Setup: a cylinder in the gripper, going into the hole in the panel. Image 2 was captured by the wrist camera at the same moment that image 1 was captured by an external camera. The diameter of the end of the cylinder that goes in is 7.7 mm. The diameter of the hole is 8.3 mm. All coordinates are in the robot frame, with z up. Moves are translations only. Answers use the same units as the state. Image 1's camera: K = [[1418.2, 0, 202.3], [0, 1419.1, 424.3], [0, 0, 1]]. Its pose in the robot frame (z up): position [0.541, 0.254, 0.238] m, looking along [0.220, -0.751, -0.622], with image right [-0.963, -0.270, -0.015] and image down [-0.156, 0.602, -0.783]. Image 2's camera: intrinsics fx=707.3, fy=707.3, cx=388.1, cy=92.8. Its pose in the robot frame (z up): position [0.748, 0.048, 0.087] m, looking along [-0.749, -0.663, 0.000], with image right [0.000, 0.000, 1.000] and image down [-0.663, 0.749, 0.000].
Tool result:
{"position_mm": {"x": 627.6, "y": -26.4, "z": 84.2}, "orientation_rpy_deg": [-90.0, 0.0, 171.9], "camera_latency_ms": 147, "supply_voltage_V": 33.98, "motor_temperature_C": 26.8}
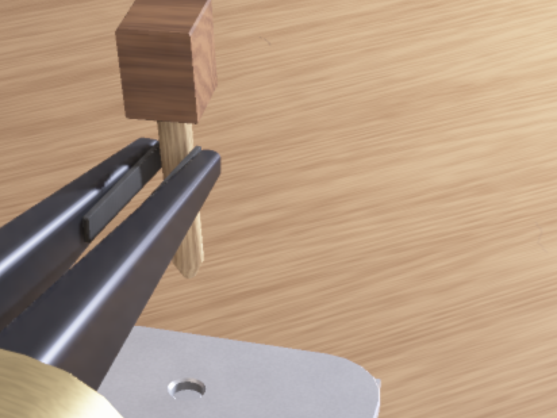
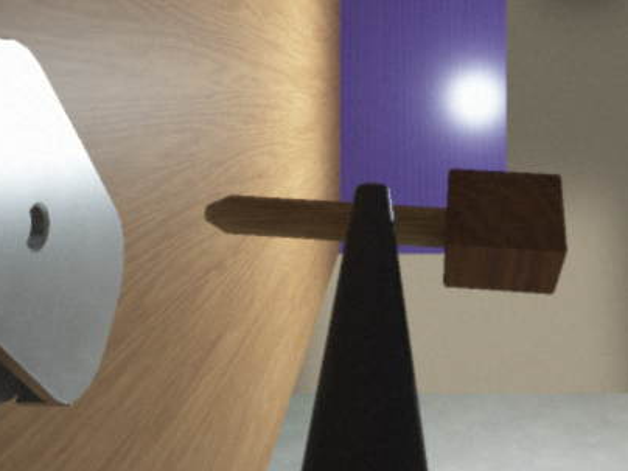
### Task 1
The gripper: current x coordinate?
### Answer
627.6 mm
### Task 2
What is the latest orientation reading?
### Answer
[-90.0, 0.0, 171.9]
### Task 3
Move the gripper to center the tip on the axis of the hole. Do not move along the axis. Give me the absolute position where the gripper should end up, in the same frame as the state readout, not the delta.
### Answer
{"x": 628.0, "y": -22.9, "z": 84.2}
